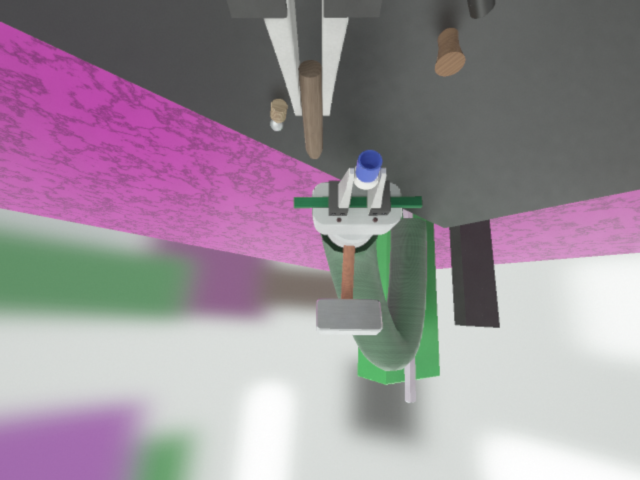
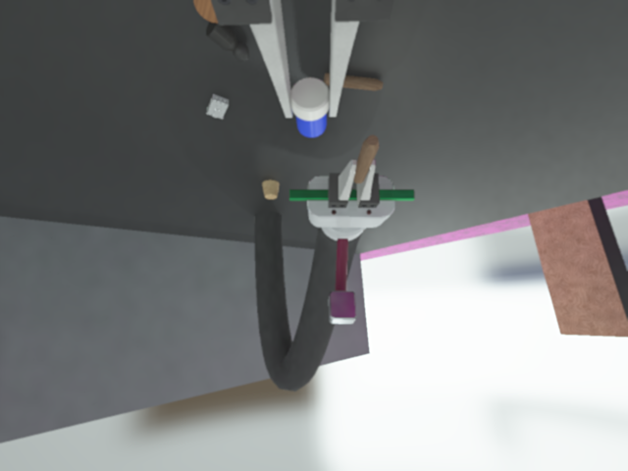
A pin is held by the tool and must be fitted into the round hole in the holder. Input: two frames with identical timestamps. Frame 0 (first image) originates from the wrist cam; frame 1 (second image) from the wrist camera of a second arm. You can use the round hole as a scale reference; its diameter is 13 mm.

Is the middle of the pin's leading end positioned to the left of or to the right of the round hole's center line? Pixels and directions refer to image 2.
Right
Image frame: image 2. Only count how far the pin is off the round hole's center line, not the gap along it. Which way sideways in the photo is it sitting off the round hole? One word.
right
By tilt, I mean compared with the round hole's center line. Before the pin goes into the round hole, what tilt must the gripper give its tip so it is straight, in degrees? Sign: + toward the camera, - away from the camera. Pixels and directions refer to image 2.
-3°
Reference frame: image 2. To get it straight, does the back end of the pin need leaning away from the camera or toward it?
Toward the camera
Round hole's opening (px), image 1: (370, 160)
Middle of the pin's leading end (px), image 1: (314, 154)
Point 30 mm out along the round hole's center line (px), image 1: (378, 128)
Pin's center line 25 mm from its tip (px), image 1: (313, 124)
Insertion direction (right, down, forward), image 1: [0.03, 0.28, 0.96]
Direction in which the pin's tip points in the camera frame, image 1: [0.01, 0.33, 0.94]
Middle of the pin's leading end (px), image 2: (372, 140)
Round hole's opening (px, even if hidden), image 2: (311, 125)
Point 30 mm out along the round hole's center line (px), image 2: (313, 153)
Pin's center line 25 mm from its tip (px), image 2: (365, 159)
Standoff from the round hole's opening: 11.0 mm
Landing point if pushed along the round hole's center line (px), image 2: (376, 128)
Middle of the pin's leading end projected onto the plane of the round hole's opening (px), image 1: (315, 164)
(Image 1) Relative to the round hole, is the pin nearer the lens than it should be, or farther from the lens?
Nearer
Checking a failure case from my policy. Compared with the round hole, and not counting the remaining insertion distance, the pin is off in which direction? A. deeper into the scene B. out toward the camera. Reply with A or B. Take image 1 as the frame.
B
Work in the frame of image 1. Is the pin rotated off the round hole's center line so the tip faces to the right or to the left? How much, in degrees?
1° left
